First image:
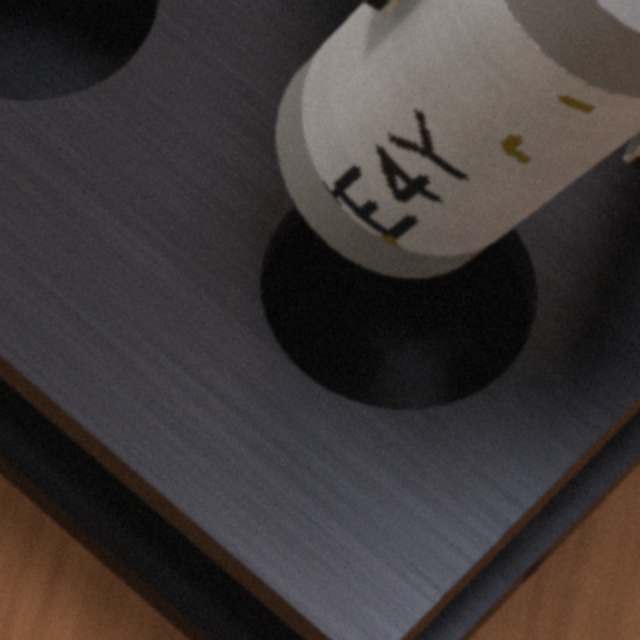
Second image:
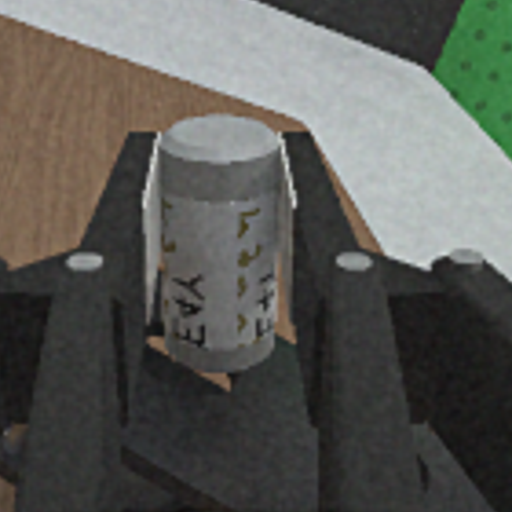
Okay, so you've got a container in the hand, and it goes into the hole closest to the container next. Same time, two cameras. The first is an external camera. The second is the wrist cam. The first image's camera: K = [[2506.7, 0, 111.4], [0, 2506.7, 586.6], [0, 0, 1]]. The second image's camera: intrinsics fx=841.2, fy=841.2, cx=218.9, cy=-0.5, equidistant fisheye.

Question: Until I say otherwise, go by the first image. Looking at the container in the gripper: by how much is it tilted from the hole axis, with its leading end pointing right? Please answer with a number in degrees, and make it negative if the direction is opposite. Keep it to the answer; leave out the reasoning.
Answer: -22
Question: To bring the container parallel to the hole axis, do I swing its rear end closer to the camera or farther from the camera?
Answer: farther
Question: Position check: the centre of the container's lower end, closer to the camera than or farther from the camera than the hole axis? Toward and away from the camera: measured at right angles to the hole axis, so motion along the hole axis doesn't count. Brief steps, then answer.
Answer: The first image: leading end at [382, 166], hole at [398, 286]
The second image: leading end at [219, 348], hole at [184, 357]
Let g be the gap along the axis, d the offset away from the first image's camera, and s the offset to the right in the first image
s ≈ -3.7 mm
In the first image it looks 10.3 mm out along the axis: 0.52 g + 0.86 d + 0.01 s = 10.3
In the second image it looks 4.9 mm out along the axis: 0.85 g - 0.5 d - 0.18 s = 4.9
Solving: g = 8.9 mm, d = 6.6 mm
So: farther
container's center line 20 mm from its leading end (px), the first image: [490, 71]
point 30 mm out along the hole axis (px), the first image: [440, 101]
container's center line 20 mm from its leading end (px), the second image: [219, 267]
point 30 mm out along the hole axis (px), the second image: [235, 248]
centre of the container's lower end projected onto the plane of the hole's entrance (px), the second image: [204, 379]
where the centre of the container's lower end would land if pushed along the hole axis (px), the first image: [372, 218]
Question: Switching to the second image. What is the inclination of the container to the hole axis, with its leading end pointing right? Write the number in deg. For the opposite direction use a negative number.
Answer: +21
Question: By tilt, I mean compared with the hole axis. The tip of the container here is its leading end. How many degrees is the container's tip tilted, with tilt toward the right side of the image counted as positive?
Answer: 21°
